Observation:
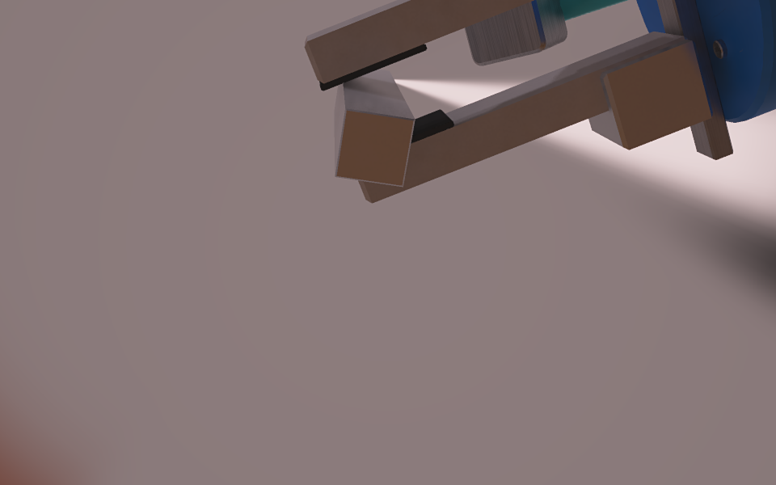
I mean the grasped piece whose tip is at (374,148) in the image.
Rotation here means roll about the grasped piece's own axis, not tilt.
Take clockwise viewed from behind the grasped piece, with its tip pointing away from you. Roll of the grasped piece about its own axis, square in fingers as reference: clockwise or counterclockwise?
counterclockwise
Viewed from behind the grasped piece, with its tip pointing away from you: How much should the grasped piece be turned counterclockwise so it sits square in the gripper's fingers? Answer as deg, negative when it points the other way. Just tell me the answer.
-30.2
